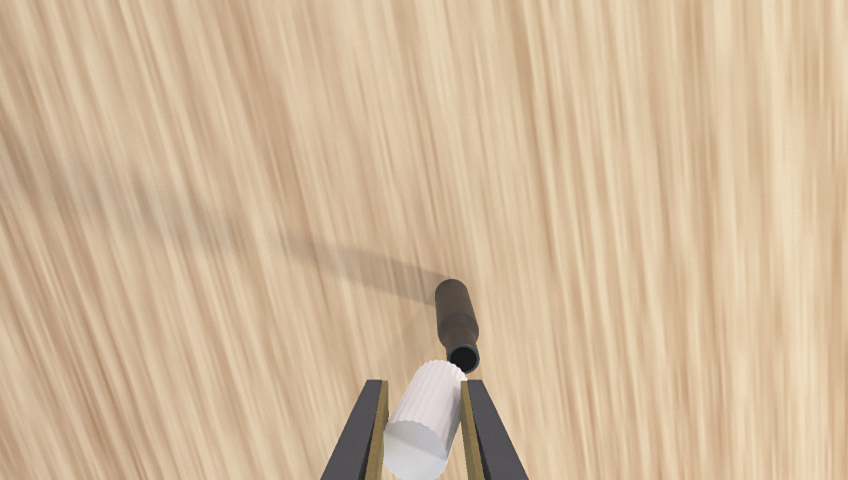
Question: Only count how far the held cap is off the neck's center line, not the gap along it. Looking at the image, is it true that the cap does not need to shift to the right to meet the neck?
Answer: No
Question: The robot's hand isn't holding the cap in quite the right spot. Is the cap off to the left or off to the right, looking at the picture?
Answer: It's off to the left.
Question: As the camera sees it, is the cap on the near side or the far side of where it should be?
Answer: the far side
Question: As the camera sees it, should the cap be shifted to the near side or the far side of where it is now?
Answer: the near side
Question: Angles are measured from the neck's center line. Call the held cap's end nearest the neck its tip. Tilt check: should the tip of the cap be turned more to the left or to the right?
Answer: left
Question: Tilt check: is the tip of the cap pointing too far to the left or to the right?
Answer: right
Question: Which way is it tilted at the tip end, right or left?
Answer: right
